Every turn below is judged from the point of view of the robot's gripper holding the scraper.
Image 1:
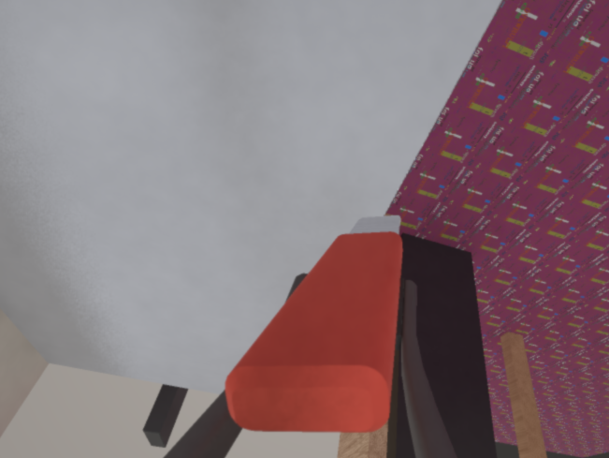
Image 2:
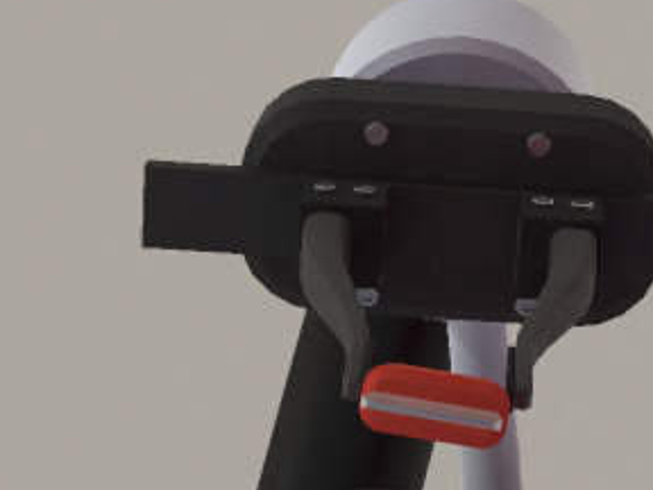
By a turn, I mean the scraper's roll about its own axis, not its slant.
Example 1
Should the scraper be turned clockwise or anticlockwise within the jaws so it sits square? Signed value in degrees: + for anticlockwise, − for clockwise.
-6
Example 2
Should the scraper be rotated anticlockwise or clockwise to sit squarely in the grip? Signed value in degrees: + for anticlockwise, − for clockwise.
-6
